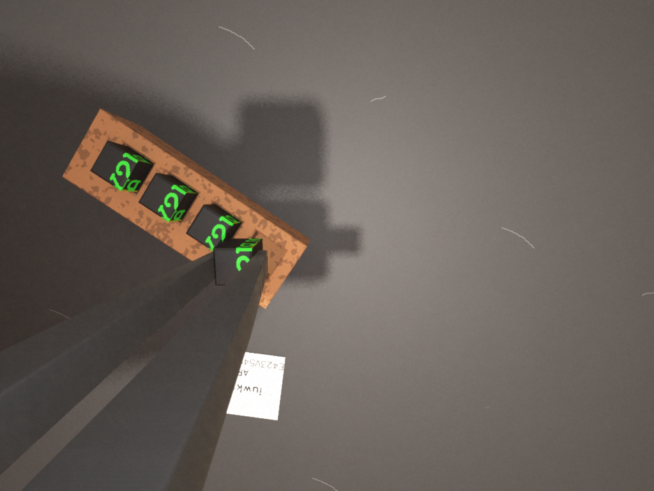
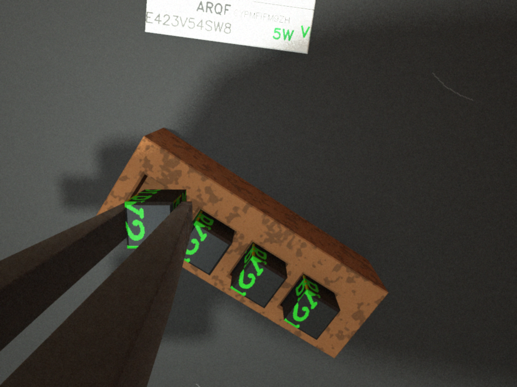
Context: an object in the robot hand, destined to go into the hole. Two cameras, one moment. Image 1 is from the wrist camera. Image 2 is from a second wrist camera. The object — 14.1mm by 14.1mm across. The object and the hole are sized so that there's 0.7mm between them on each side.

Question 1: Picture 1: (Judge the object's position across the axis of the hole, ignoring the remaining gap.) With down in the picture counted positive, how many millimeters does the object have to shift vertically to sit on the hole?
0.9 mm
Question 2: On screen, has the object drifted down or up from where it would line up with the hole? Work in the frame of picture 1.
Up
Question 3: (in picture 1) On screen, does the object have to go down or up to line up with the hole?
Down
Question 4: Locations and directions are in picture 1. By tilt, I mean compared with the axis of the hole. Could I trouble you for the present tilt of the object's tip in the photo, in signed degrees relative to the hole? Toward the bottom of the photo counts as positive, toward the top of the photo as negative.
-3.9°
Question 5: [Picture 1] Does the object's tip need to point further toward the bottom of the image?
Yes
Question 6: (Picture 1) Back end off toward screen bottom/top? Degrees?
Toward screen bottom, 3.9°
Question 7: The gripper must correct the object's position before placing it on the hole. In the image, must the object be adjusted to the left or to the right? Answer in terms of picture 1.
To the right
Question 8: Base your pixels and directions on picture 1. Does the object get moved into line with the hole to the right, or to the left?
right
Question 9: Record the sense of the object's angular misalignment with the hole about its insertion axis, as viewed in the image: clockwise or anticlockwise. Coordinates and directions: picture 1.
anticlockwise
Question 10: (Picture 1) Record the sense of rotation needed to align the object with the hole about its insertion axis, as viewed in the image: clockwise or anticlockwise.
clockwise
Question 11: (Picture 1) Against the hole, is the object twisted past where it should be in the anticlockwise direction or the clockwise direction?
anticlockwise
